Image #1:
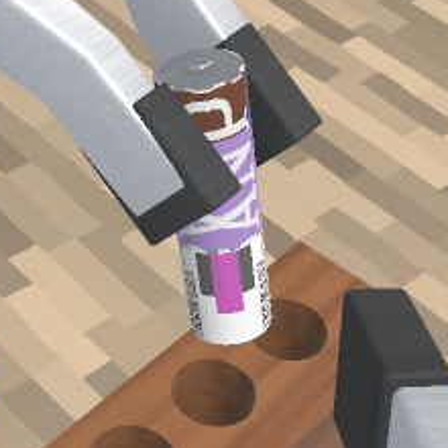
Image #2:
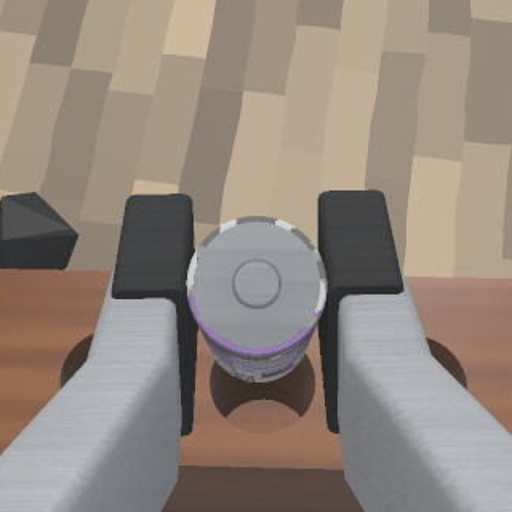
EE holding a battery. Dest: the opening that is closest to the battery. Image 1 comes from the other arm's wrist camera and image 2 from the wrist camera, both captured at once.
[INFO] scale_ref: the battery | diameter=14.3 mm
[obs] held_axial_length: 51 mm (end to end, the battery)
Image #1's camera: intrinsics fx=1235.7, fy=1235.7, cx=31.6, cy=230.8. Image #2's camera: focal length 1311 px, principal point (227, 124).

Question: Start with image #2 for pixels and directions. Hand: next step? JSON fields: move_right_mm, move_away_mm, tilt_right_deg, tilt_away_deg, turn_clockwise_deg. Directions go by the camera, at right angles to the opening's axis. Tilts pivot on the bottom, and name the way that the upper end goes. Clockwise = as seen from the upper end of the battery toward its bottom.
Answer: {"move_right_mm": 0.5, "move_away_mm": -0.2, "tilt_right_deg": 0, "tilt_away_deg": 17, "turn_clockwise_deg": 0}
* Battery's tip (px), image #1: (230, 320)
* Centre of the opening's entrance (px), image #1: (213, 392)
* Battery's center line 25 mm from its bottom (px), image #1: (215, 202)
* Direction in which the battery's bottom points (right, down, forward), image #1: [0.19, 0.82, 0.54]
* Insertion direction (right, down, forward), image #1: [-0.03, 0.71, 0.70]
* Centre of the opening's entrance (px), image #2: (262, 381)
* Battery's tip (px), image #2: (258, 330)
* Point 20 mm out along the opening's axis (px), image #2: (261, 331)
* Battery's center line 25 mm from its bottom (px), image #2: (257, 310)
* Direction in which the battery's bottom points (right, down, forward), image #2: [0.03, 0.24, 0.97]
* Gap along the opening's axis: 20.1 mm
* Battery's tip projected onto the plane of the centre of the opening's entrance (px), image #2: (259, 380)
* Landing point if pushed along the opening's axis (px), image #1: (216, 391)
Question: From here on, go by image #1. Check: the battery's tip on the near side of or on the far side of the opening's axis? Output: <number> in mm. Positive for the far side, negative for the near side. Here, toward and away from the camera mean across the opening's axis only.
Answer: +0.3
